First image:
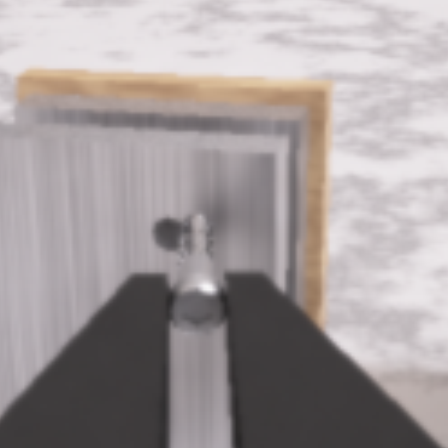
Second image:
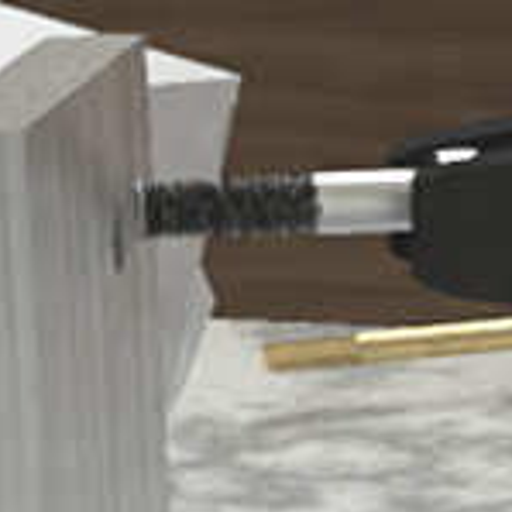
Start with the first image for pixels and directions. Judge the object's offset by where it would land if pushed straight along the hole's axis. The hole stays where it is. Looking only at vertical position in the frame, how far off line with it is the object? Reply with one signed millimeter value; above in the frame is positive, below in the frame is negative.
+1 mm
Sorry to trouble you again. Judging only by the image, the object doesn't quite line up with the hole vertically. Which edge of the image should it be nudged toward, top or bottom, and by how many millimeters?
Bottom, 1 mm
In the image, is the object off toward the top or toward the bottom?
Top
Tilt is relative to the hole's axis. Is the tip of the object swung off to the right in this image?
No.
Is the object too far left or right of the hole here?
right
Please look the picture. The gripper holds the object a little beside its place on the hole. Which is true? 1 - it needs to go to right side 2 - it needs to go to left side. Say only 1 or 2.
2
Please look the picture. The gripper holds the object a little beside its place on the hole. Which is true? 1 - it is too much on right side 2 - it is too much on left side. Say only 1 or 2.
1
